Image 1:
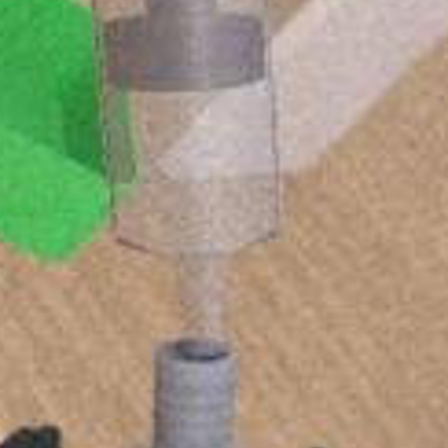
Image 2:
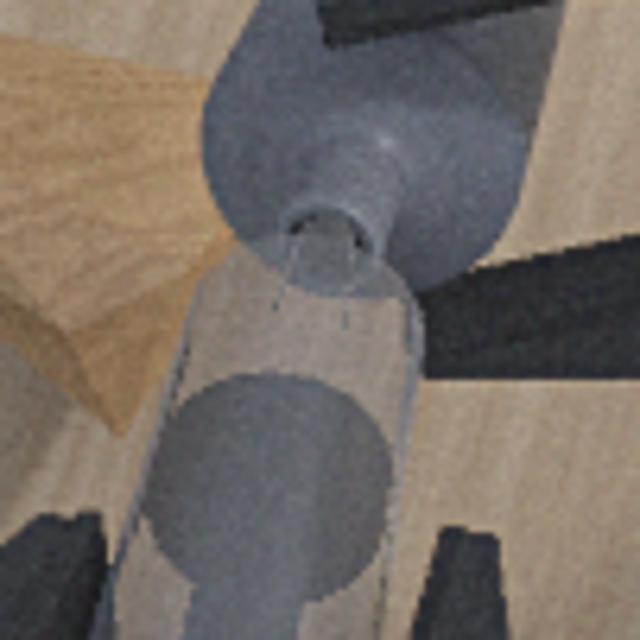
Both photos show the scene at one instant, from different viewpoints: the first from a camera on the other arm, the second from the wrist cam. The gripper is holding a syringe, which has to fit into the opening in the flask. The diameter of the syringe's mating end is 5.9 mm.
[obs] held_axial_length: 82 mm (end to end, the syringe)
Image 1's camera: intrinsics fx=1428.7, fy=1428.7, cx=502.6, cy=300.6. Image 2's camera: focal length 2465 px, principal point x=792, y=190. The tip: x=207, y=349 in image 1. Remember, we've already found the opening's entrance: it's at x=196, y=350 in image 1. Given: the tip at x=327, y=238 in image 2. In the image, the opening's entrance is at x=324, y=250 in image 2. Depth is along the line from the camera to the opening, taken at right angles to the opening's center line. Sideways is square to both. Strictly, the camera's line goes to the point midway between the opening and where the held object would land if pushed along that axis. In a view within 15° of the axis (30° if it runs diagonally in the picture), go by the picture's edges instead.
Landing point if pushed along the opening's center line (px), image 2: x=328, y=235
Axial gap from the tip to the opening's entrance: 0.6 mm
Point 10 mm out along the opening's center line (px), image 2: x=302, y=305
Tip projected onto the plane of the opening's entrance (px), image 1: x=206, y=353
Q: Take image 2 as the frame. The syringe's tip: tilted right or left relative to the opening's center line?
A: Left
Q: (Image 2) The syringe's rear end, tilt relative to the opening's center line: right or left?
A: Right
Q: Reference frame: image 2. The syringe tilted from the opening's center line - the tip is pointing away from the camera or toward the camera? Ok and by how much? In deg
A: Toward, 4°
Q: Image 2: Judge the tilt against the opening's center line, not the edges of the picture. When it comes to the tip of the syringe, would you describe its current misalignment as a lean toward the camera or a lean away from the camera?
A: Toward
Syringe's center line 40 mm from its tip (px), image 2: x=261, y=537
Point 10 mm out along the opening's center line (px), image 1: x=200, y=268
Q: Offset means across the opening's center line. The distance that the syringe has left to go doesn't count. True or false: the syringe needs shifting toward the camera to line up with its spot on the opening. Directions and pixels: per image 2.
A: False
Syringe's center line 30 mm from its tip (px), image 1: x=188, y=93
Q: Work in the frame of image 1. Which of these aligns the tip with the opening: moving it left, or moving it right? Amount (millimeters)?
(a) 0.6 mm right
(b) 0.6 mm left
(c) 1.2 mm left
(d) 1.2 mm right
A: c
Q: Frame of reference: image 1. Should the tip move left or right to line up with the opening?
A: Left
